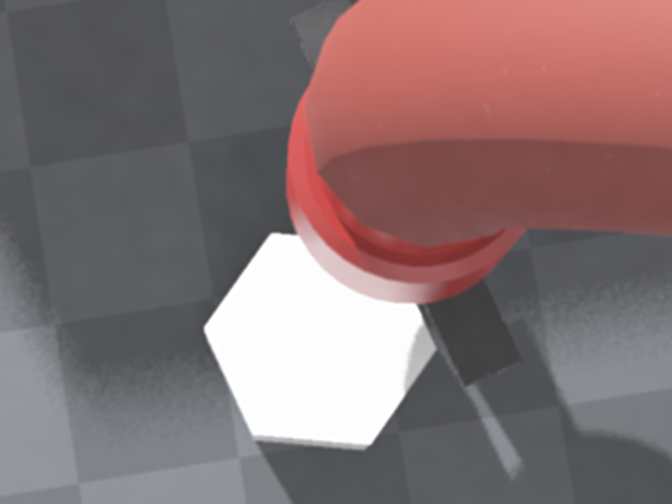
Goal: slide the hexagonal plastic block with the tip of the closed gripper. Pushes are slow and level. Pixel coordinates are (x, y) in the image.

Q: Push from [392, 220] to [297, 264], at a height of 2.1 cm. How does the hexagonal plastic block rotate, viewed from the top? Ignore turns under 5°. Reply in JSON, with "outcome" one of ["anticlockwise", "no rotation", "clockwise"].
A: {"outcome": "anticlockwise"}
